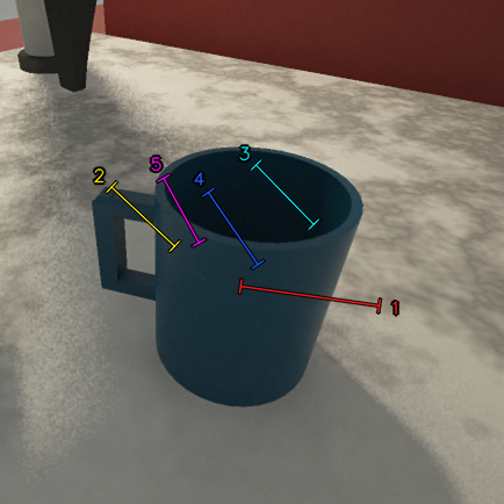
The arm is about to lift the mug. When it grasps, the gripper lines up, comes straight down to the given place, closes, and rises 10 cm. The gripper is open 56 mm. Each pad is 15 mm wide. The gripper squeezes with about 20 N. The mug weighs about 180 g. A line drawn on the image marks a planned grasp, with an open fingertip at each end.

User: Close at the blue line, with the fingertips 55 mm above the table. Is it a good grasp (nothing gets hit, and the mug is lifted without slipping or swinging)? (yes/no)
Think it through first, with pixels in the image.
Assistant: Open fingertips: (208, 192) and (257, 264)
Way in: clear.
The fingers overlap it by 27 mm from their tips.
Width at the pads: 5 mm
Once gripped, the pads press on it about 5° from head-on.
Weight: about 180 g
Center of mass: (224, 281), 31 mm horizontally from the middle of where it's gripped
The pads can hold that.
Answer: yes
